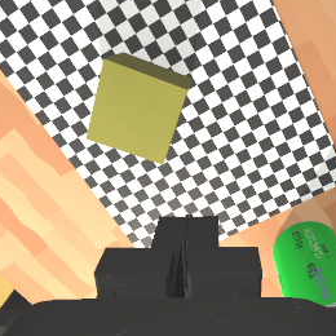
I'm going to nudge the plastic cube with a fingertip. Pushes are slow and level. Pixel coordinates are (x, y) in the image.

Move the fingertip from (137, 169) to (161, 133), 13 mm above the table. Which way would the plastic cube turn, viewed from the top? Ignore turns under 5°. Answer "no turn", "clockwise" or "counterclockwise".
counterclockwise

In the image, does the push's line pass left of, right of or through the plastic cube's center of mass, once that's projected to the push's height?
Right of it

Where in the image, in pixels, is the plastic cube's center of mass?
(142, 106)

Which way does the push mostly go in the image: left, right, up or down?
up
